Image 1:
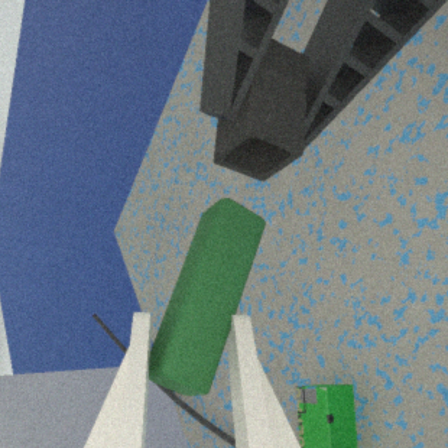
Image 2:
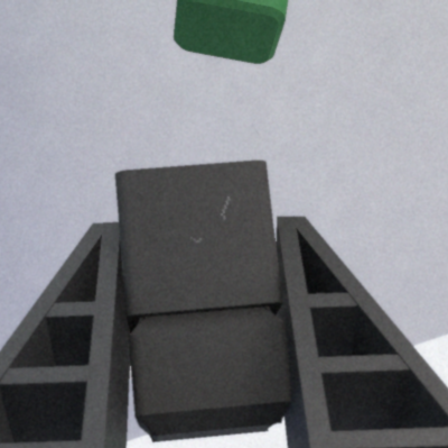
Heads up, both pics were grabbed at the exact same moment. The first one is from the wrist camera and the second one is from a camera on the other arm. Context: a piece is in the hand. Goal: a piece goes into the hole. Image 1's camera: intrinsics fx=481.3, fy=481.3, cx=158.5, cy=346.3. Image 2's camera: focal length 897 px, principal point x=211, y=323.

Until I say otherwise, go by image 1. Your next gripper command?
Swing the piece's tail end 12.8° to the right and 6.4° away from the viewer, pivoting on its tip. Twist it 2.6° clockwise, as seen from its tail end. Shift the piece 3.6 mm to the right and 4.0 mm away from the viewer. Then slide it straight in.

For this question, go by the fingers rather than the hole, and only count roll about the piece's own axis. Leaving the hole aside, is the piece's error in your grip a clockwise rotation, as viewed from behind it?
Yes
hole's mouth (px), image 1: x=256, y=158
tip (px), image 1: x=234, y=217
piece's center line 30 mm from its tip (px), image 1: x=185, y=353
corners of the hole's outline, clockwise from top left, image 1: x=220, y=161, x=250, y=136, x=294, y=154, x=262, y=177
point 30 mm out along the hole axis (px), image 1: x=245, y=293
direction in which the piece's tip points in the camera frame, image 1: [0.34, -0.91, 0.24]
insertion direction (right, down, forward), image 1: [0.11, -0.98, 0.17]
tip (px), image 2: x=226, y=34
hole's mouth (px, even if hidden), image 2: x=189, y=190
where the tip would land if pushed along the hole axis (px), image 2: x=242, y=181
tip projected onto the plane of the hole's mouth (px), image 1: x=240, y=146
